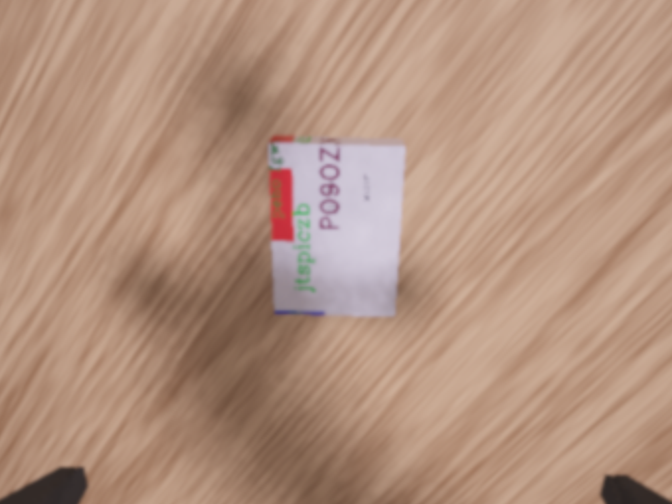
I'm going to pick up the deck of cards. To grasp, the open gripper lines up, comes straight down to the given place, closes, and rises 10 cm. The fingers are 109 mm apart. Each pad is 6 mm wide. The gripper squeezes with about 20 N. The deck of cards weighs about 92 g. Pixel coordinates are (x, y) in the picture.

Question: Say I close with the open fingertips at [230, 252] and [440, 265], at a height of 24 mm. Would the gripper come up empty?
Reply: Yes
